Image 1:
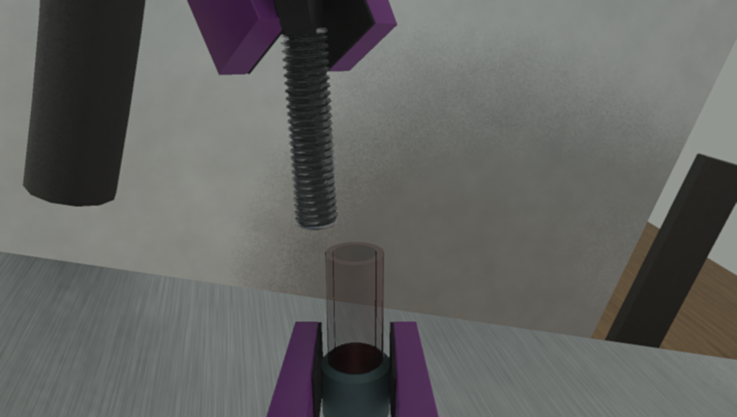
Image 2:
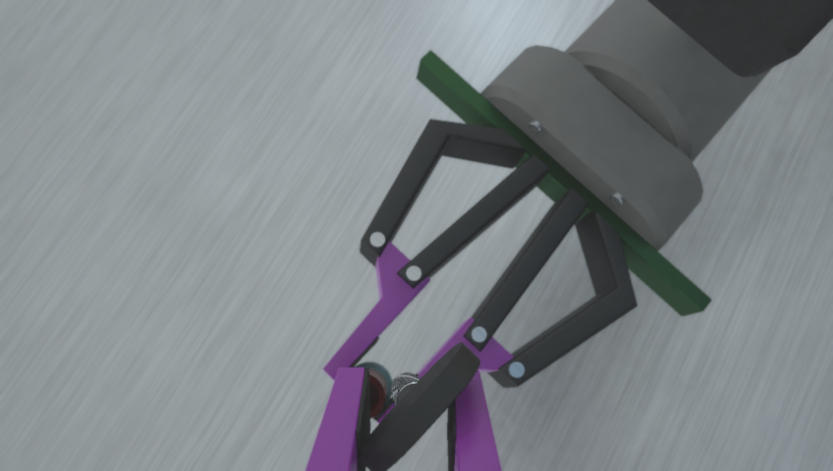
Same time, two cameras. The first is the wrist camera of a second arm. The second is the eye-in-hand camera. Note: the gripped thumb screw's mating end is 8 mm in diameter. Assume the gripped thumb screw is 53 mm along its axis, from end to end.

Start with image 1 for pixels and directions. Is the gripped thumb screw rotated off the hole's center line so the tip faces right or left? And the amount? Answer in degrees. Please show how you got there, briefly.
Tip at (317, 222)
30 mm back along its center line: (305, 53)
If it were straight, that would be at (312, 52)
The difference has a component of 6.6 px left
At about 6.07 px/mm, that's 6.6 / 6.07 = 1.1 mm
Its rear end leans asin(1.1 / 30) = 2° that way, so its tip points right
Final answer: right, 2°
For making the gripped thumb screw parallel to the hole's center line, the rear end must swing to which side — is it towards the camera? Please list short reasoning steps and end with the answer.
If it were straight, the gripped thumb screw would be seen about 70° from end-on
It's seen about 69° from end-on
Its rear end leans 70 - 69 = 1° towards the camera, so its tip points away from the camera
Final answer: no
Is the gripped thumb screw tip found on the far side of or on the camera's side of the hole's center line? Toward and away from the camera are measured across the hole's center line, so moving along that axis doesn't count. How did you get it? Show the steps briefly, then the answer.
Tip at (317, 222), hole at (354, 252)
Gap along the axis ≈ 10.2 mm
Pushed straight in, it lands at (318, 273)
Its miss has a component of 19.9 px towards the camera
Scale that way ≈ 2.07 px/mm
Offset = 19.9 / 2.07 = 9.6 mm
Final answer: camera's side
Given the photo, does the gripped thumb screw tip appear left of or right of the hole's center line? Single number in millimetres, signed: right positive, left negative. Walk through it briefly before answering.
Tip at (317, 222), hole at (354, 252)
Gap along the axis ≈ 10.2 mm
Pushed straight in, it lands at (318, 273)
Its miss has a component of 36.3 px left
Scale that way ≈ 5.11 px/mm
Offset = 36.3 / 5.11 = 7.1 mm
Final answer: -7.1
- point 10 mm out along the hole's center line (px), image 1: (354, 206)
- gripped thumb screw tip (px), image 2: (406, 388)
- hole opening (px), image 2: (361, 396)
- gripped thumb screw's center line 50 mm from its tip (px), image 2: (422, 411)
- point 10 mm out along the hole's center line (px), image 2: (359, 400)
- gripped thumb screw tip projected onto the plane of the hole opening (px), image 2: (406, 385)
